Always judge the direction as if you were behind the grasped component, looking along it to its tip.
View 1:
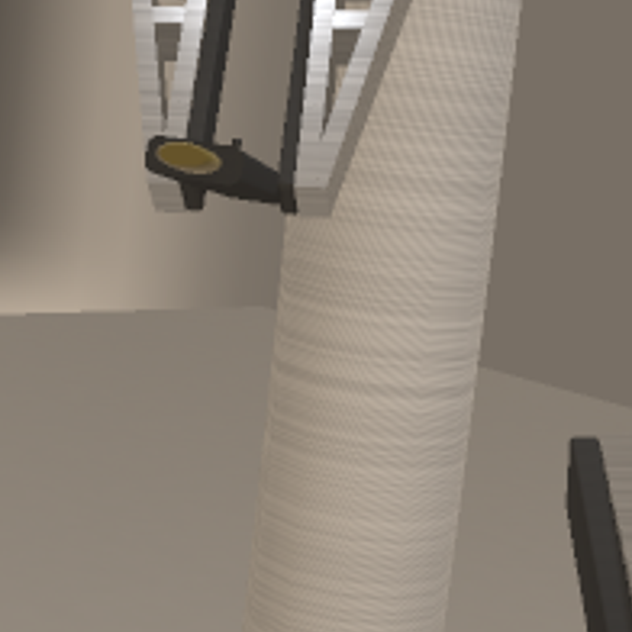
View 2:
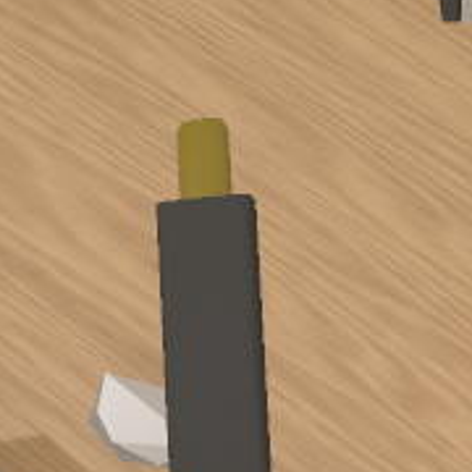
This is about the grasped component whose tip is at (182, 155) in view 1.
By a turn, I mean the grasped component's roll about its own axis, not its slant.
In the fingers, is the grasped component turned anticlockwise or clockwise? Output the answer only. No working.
anticlockwise
